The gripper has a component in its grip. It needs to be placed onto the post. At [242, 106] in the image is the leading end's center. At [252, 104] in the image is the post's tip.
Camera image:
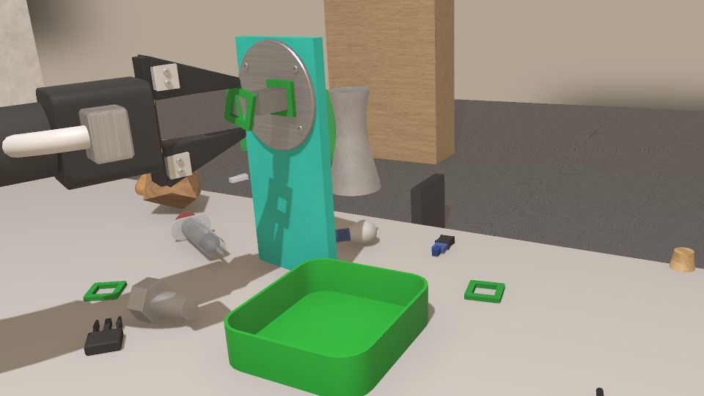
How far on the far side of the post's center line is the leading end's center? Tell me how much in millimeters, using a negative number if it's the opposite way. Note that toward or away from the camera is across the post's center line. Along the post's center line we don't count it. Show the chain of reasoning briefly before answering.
Leading end at [242, 106], post at [252, 104]
Gap along the axis ≈ 12.3 mm
Pushed straight on, it lands at [254, 104]
Its miss has a component of 1.5 px toward the camera
Scale that way ≈ 0.79 px/mm
Offset = 1.5 / 0.79 = 1.9 mm
Answer: -1.9

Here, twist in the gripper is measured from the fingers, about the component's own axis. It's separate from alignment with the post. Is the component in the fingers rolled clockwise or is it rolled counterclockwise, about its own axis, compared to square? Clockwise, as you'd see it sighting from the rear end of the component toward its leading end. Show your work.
Across its leading end, its midline runs from [240, 124] to [244, 88]
Square in the fingers, that would run from [243, 125] to [240, 87]
So it's rolled about 15° clockwise
Answer: clockwise

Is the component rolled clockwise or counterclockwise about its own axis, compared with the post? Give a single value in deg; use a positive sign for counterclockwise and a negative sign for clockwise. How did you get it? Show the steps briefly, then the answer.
Across its leading end, its midline runs from [240, 124] to [244, 88]
Matched to the post, that would run from [243, 125] to [240, 87]
So it's rolled about 15° clockwise
Answer: -15

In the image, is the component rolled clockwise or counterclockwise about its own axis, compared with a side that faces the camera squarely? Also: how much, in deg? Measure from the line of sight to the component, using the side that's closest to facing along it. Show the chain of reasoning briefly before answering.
Across its leading end, its midline runs from [240, 124] to [244, 88]
Square to the camera, that would run from [245, 125] to [238, 87]
So it's rolled about 26° clockwise
Answer: clockwise, 26°
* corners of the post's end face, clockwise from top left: [244, 92], [258, 93], [261, 115], [246, 113]
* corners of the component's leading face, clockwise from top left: [231, 82], [257, 94], [252, 131], [227, 118]
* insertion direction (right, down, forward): [0.66, -0.28, 0.70]
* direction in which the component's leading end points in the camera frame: [0.62, -0.23, 0.75]
